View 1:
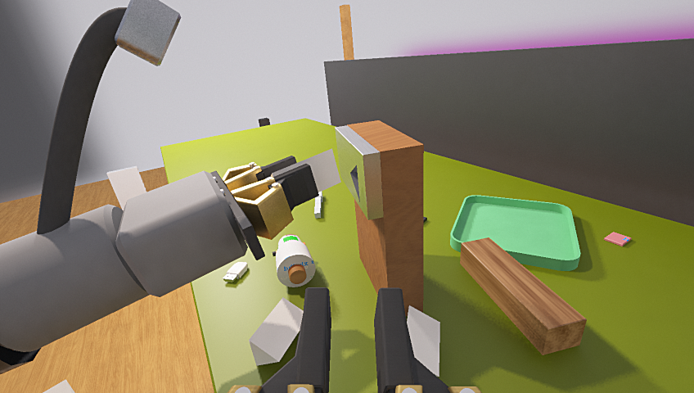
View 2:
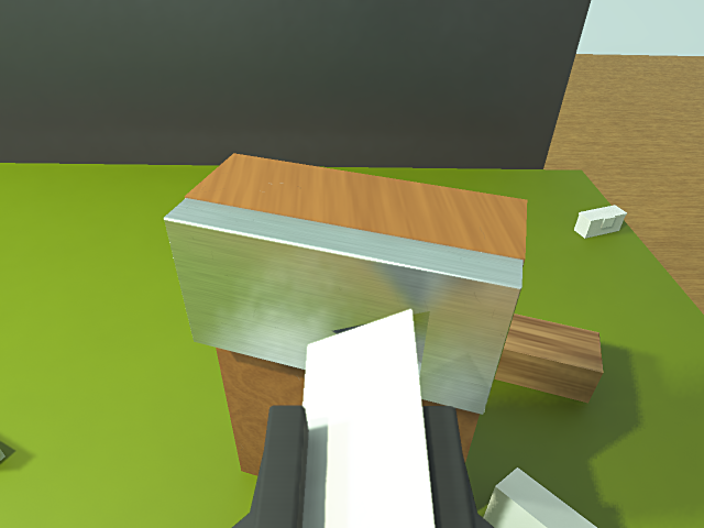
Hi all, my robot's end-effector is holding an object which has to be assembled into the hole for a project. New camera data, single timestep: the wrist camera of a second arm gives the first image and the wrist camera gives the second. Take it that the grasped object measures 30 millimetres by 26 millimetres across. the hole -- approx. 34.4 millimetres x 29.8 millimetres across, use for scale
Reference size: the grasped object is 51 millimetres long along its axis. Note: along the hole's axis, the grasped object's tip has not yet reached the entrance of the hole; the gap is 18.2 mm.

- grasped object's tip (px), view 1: [331, 163]
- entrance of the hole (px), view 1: [355, 180]
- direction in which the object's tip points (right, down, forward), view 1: [0.84, -0.41, 0.35]
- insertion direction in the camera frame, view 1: [0.97, -0.18, 0.17]
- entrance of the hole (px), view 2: [391, 344]
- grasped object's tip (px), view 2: [373, 345]
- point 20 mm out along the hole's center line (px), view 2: [375, 394]
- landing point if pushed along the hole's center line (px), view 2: [389, 301]
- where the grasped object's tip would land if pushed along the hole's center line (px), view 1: [353, 160]
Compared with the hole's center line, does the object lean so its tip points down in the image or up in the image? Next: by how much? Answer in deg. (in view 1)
up, 13 deg
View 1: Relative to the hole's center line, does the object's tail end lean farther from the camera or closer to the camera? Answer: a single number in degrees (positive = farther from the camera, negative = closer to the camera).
-13
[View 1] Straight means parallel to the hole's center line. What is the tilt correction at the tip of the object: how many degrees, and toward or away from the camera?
13° toward the camera
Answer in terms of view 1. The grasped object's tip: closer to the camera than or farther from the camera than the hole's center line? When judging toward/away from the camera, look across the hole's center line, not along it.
closer
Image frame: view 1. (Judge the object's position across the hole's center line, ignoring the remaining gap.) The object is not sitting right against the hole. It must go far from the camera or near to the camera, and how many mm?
Far from the camera, by 4 mm.
